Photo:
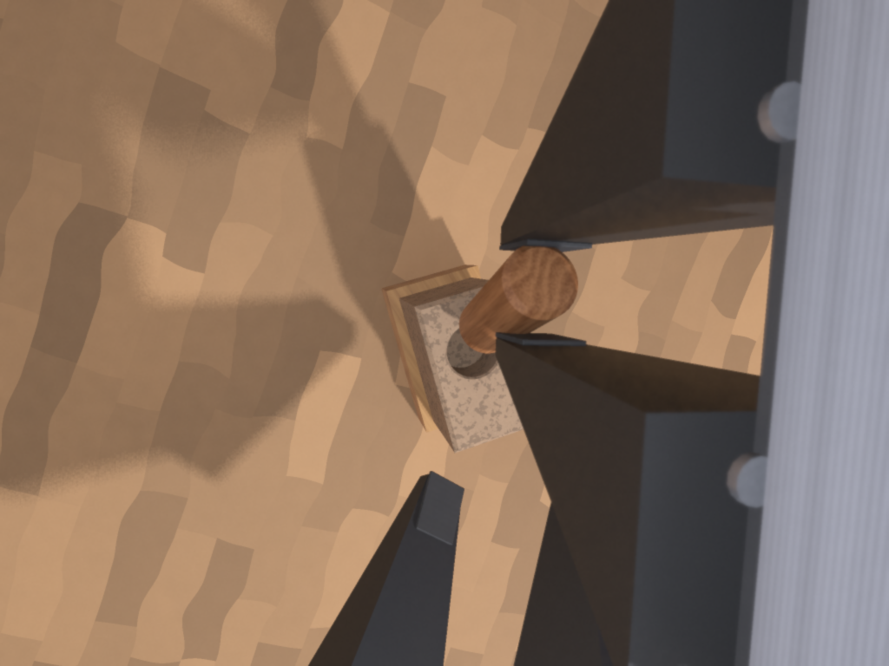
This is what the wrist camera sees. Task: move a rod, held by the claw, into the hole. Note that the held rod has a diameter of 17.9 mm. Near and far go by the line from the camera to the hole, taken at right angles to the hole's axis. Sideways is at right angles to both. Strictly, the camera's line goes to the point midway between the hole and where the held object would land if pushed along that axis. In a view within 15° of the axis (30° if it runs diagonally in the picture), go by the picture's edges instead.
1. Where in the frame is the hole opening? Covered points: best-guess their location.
(473, 350)
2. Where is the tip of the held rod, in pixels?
(485, 326)
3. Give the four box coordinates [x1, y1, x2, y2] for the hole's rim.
[447, 323, 499, 377]
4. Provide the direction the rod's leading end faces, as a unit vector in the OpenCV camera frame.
[-0.16, 0.17, 0.97]
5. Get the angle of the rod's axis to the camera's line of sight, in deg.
17°
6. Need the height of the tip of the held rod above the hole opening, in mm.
5.8 mm
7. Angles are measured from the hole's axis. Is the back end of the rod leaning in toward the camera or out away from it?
toward
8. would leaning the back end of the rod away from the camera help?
yes
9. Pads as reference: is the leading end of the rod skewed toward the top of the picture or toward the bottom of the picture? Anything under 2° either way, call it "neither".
Down
